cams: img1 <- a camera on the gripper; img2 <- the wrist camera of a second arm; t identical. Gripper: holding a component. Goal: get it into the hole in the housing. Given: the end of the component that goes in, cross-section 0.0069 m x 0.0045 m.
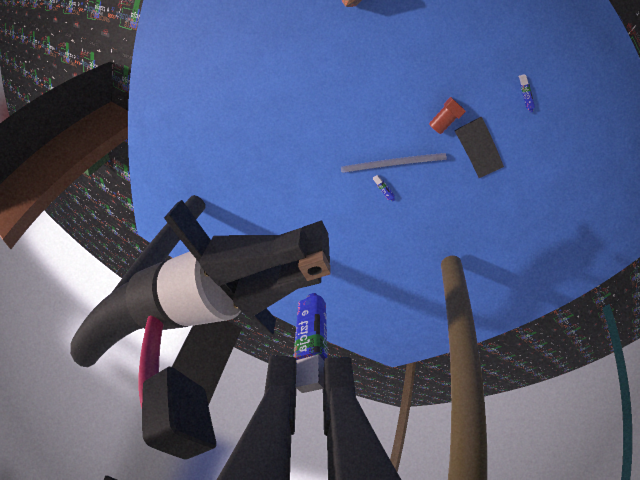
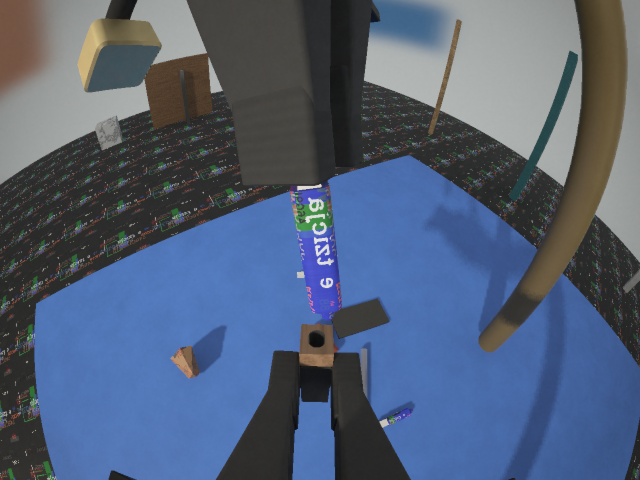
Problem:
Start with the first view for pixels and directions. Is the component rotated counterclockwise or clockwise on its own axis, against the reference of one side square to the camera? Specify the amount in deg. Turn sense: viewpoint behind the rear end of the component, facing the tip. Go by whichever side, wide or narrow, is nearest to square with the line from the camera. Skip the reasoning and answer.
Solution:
counterclockwise, 28°
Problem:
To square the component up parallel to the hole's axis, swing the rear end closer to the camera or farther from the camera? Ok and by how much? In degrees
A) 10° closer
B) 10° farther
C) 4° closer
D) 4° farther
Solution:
B
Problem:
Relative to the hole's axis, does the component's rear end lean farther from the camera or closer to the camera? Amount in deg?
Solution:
closer, 10°
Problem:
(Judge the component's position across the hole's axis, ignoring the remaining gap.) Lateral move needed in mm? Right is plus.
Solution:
1.0 mm
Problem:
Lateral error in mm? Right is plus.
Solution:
-1.0 mm
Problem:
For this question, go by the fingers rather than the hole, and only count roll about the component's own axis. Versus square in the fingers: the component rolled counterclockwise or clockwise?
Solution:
counterclockwise
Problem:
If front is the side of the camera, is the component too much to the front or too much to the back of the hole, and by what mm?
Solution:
Too much to the back, 3.9 mm.
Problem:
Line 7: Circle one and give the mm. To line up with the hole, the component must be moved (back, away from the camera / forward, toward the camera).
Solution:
Forward, toward the camera, 3.9 mm
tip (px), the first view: [312, 295]
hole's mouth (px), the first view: [314, 270]
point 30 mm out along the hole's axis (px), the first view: [314, 314]
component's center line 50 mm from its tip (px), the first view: [309, 377]
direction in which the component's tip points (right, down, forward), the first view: [0.00, -0.46, 0.89]
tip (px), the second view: [327, 315]
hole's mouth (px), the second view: [316, 338]
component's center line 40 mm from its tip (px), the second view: [310, 191]
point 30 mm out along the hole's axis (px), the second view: [319, 272]
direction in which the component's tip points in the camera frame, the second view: [0.12, 0.90, 0.41]
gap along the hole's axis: 15.0 mm
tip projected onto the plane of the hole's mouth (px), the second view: [325, 344]
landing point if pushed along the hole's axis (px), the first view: [312, 275]
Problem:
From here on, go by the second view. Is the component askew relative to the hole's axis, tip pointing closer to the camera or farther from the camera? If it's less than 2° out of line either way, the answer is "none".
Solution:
closer
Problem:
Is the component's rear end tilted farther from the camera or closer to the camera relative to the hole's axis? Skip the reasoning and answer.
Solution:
farther
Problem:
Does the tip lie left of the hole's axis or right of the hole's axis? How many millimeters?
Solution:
right, 3.3 mm
